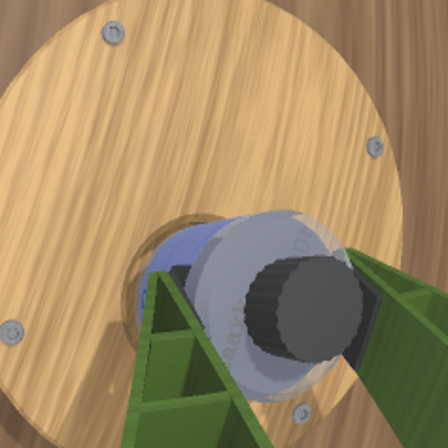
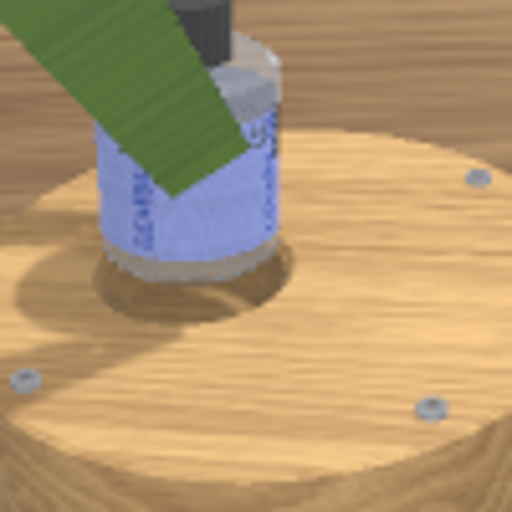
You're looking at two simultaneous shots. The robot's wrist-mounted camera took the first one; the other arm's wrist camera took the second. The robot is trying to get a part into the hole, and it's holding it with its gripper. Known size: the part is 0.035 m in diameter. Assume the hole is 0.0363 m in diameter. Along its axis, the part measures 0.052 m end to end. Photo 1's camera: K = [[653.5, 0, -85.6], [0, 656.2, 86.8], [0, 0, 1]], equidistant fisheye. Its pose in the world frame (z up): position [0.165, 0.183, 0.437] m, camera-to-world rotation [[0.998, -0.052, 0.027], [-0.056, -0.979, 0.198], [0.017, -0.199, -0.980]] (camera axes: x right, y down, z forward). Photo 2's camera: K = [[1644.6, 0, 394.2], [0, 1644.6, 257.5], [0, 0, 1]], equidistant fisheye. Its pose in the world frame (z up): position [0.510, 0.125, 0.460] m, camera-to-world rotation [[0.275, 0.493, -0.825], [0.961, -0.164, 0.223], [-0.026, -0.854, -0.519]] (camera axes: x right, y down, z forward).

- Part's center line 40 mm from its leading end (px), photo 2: (185,56)

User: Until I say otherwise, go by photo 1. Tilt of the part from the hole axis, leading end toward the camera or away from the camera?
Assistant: Away
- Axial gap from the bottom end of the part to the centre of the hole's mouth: 4 mm

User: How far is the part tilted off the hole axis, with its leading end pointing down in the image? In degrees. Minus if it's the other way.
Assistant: +3

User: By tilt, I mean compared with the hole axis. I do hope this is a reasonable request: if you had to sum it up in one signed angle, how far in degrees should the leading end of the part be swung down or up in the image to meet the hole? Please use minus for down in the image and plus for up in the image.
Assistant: +3°
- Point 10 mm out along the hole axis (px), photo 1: (217,301)
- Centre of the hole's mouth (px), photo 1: (198,297)
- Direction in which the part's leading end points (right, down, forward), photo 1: [0.04, 0.26, 0.96]
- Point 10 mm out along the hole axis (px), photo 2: (189,224)
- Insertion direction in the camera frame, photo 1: [-0.02, 0.20, 0.98]

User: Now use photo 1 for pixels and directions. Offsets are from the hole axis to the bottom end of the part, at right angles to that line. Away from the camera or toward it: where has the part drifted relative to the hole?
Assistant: Toward it

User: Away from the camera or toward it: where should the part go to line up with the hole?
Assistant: Away from it
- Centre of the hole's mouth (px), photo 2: (193,268)
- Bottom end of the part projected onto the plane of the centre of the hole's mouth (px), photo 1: (194,297)
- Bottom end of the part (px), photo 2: (190,247)
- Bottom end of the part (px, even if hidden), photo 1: (201,299)
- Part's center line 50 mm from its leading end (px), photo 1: (315,309)
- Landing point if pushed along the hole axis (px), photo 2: (192,265)

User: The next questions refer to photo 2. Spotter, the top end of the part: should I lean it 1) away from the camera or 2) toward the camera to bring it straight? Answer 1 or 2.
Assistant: 2

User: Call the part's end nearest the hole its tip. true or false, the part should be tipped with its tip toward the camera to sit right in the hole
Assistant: false
